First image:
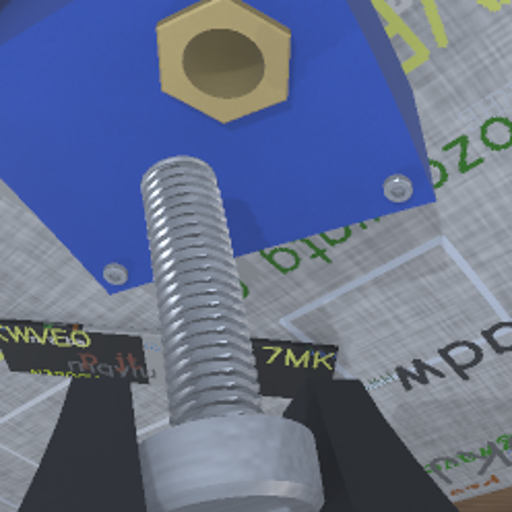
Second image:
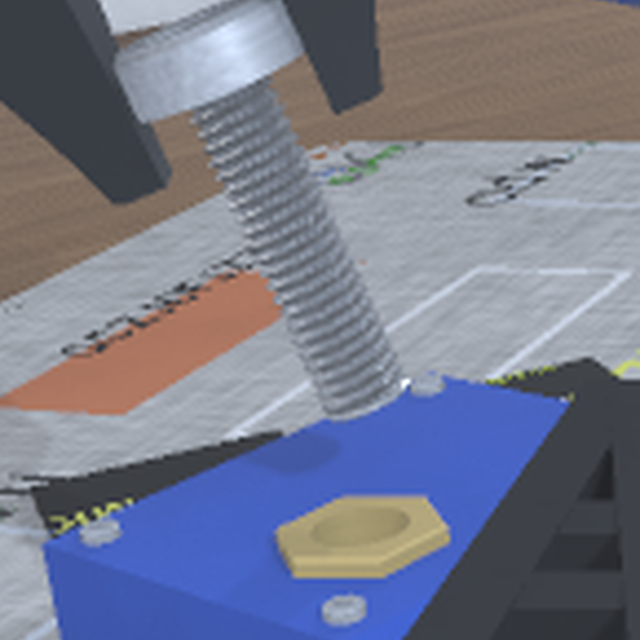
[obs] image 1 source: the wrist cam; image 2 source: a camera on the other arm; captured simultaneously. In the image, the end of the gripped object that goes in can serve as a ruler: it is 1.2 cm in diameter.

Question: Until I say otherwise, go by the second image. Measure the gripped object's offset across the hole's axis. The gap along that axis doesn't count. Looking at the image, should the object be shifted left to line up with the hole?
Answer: Yes
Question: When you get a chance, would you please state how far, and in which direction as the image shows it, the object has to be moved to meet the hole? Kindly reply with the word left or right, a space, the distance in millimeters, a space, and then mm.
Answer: left 3.5 mm
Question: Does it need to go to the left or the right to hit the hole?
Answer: left
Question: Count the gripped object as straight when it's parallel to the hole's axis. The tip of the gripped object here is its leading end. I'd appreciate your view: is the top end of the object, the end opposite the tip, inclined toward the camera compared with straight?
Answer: No
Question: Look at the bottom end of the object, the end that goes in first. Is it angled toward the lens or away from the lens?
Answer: toward
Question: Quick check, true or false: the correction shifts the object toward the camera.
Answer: True
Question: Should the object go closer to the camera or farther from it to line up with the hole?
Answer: Closer
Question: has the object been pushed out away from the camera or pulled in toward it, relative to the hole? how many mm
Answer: pushed out away from the camera, 16.0 mm
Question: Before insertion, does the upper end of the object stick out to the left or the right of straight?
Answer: left
